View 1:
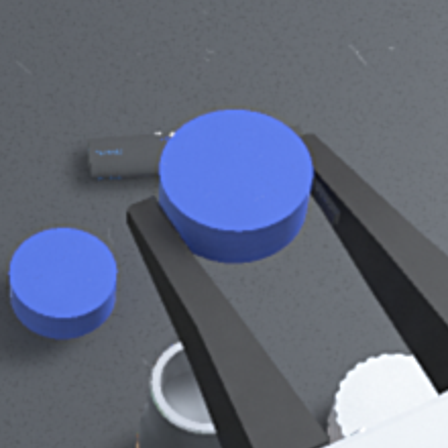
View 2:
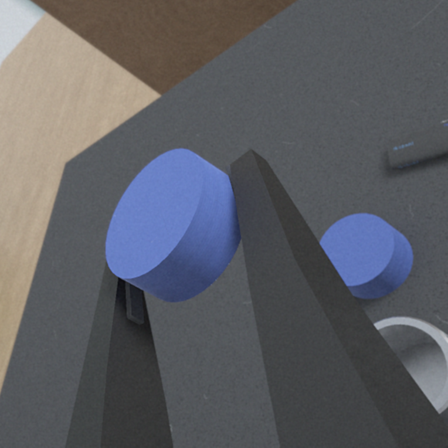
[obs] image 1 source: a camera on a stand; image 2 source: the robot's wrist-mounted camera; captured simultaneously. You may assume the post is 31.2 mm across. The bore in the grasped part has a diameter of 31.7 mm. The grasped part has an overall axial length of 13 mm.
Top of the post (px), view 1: (205, 383)
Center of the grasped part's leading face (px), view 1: (232, 203)
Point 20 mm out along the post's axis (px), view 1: (211, 347)
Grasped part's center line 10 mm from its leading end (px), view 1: (234, 177)
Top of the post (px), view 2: (399, 366)
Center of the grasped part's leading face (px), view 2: (192, 236)
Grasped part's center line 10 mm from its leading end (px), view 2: (161, 217)
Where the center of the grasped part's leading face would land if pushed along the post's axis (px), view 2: (396, 363)
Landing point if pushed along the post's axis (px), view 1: (202, 381)

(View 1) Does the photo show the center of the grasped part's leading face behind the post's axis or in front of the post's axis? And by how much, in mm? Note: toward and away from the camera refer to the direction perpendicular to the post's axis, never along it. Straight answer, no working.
Behind, 1 mm

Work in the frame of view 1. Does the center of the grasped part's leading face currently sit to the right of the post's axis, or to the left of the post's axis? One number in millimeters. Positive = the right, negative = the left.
-1

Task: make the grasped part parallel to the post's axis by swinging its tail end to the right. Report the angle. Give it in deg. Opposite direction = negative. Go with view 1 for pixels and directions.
2

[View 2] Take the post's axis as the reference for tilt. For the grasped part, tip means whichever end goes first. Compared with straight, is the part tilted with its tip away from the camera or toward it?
It's tilted with its tip toward the camera.
